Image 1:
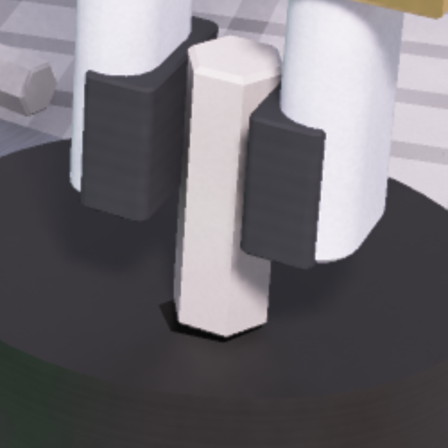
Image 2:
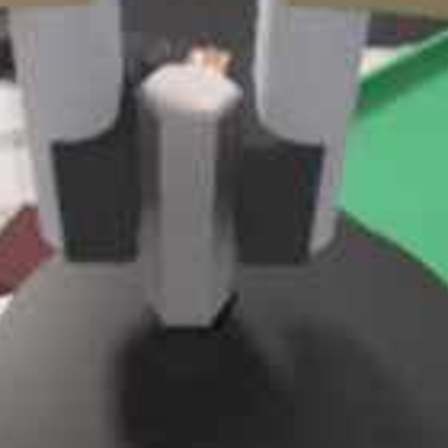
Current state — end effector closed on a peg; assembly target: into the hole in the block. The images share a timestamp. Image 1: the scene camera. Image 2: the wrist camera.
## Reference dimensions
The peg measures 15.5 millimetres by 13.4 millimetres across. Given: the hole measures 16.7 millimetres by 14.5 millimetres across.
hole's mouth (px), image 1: (209, 316)
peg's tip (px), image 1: (219, 312)
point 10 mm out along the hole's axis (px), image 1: (214, 258)
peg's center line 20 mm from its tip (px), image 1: (226, 201)
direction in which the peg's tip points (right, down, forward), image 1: [0.01, 0.92, 0.40]
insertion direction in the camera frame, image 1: [-0.02, 0.95, 0.32]
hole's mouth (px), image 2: (193, 298)
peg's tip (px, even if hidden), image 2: (186, 298)
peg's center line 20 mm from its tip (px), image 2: (187, 216)
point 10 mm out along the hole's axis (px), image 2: (195, 263)
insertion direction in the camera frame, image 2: [-0.03, 0.49, 0.87]
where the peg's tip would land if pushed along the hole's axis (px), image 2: (186, 301)
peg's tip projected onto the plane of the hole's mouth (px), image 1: (218, 316)
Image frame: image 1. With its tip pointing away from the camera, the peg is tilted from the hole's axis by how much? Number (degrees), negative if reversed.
5
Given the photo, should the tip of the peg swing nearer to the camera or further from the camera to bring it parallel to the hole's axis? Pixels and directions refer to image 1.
nearer
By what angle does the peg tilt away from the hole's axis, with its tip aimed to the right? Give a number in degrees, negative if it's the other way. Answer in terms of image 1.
0
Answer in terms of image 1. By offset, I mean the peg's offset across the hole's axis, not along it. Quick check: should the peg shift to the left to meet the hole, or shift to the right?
It should shift to the left.
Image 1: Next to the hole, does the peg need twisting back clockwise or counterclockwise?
counterclockwise
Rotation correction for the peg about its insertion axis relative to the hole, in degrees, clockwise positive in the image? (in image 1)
-7
